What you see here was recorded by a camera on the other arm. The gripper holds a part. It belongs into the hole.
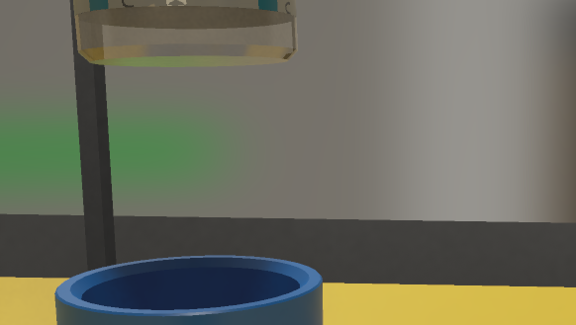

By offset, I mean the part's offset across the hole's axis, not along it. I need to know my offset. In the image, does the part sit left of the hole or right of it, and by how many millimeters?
Right of it, 1.4 mm
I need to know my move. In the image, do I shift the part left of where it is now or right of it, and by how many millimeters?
Left of it, 1.4 mm
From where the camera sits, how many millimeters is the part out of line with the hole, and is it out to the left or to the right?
1.4 mm, to the right
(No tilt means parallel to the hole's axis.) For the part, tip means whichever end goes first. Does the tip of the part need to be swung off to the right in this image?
No.
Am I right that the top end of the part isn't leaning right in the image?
Yes
